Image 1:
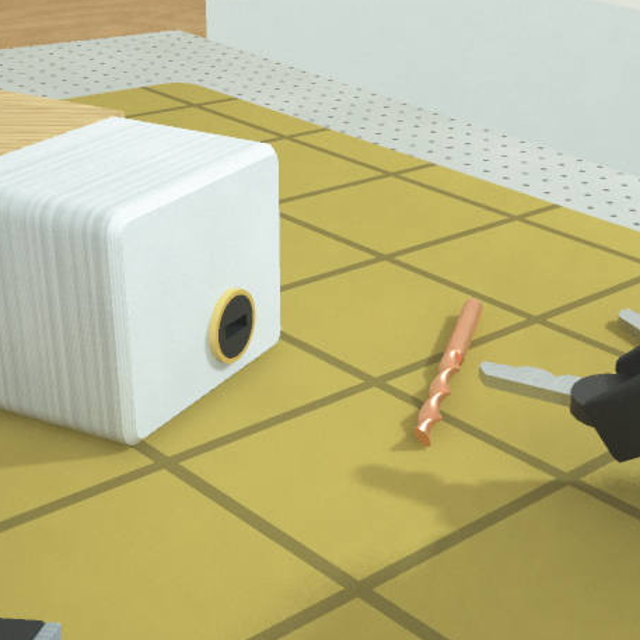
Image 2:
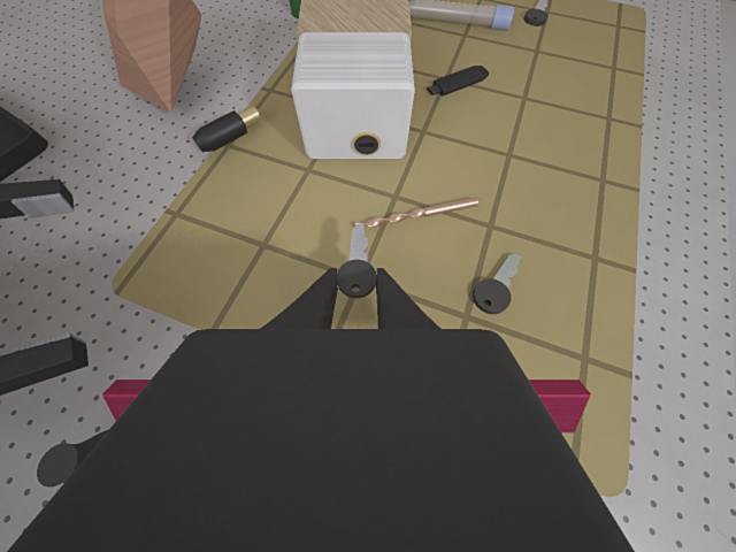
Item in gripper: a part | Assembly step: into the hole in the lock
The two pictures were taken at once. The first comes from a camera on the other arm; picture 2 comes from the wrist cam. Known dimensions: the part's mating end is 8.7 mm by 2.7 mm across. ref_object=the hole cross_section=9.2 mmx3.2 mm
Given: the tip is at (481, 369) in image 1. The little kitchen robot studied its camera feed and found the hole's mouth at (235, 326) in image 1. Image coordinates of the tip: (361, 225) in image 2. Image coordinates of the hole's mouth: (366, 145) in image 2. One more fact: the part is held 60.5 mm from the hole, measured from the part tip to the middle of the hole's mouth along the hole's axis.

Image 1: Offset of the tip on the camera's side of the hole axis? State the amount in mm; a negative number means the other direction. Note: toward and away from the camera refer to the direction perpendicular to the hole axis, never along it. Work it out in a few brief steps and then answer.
Image 1: tip at (481, 369), hole at (235, 326)
Image 2: tip at (361, 225), hole at (366, 145)
Let g be the gap along the axis, d the offset away from image 1's camera, and s the offset downward in image 1
s ≈ -3.0 mm
In image 1 it looks 50.8 mm out along the axis: 0.87 g + 0.49 d = 50.8
In image 2 it looks -2.3 mm across the axis (right is positive): 0.89 d - 0.45 s = -2.3
Solving: g = 60.7 mm, d = -4.1 mm
So: 4.1
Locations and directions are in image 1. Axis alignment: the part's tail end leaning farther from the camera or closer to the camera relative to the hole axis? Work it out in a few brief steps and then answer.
If it were straight, the part would be seen about 72° from end-on
It's seen about 68° from end-on
Its tail end leans 72 - 68 = 4° closer to the camera, so its tip points farther from the camera
So: Closer
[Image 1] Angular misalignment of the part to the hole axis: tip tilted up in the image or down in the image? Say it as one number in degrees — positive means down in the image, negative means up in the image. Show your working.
Tip at (481, 369)
20 mm back along its center line: (571, 391)
If it were straight, that would be at (573, 390)
The difference has a component of 1.0 px down in the image
At about 4.98 px/mm, that's 1.0 / 4.98 = 0.2 mm
Its tail end leans asin(0.2 / 20) = 1° that way, so its tip points up in the image
So: -1
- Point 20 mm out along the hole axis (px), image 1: (313, 344)
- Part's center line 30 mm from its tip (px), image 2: (356, 278)
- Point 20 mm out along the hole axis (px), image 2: (366, 170)
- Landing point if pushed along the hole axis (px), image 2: (362, 139)
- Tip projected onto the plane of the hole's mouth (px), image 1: (230, 311)
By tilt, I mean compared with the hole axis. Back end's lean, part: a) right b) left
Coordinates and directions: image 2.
b
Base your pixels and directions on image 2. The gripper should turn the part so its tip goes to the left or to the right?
So the tip goes to the left.
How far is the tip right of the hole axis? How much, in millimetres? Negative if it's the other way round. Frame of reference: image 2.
-2.3
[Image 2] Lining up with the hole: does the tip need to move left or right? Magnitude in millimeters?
Right, 2.3 mm
